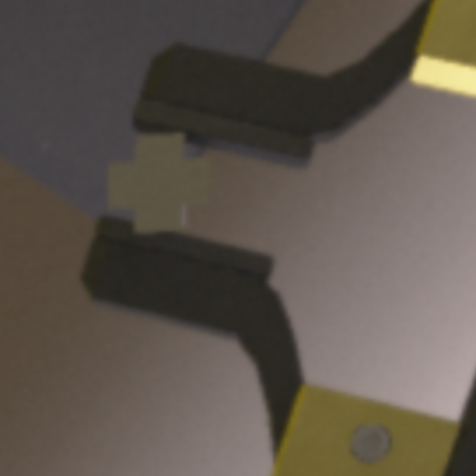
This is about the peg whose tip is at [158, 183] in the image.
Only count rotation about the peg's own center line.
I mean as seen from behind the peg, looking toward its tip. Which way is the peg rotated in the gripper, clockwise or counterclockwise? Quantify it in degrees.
17.3° clockwise
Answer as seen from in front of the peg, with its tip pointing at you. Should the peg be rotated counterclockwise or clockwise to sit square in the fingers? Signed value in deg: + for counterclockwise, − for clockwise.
-17.3
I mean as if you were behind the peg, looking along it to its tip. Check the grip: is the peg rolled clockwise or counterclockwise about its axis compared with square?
clockwise
